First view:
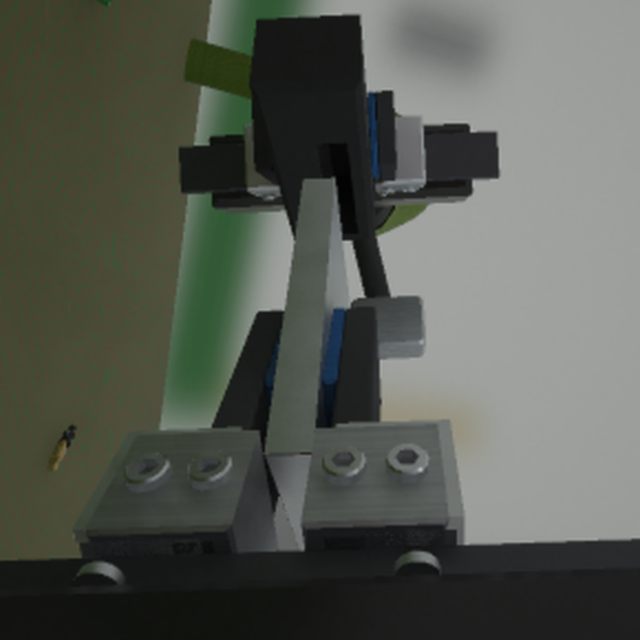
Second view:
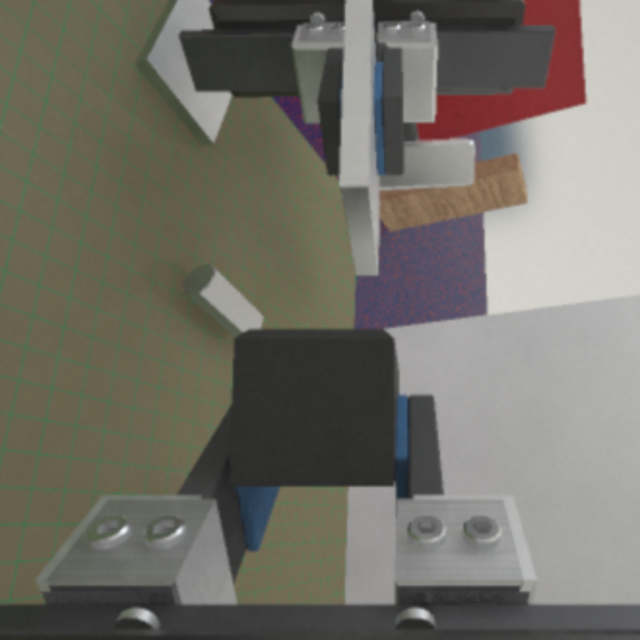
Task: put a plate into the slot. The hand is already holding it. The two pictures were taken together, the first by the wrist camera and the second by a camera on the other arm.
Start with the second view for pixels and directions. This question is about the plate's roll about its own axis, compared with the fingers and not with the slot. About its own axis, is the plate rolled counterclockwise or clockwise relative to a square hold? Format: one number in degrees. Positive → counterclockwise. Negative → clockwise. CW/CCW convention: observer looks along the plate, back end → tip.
0

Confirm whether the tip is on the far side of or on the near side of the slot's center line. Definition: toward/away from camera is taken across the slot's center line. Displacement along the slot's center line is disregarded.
Far side

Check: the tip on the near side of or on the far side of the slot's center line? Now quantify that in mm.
Far side, 20 mm

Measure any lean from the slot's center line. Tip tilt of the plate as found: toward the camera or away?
As found, the tip is tilted 14° toward the camera.

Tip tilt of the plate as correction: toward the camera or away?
As correction, the tip should be tilted 14° away from the camera.
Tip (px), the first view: (329, 247)
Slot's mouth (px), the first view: (339, 193)
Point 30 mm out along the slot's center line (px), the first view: (338, 279)
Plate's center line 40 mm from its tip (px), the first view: (318, 386)
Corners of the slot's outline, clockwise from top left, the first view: (316, 144), (346, 143), (358, 233), (333, 235)
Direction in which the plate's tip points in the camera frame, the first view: [-0.02, -0.70, 0.72]
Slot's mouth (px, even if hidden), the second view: (354, 348)
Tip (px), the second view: (361, 237)
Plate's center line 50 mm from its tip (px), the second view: (364, 95)
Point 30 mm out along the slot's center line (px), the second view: (355, 219)
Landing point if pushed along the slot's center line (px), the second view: (360, 359)
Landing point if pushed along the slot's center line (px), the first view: (330, 146)
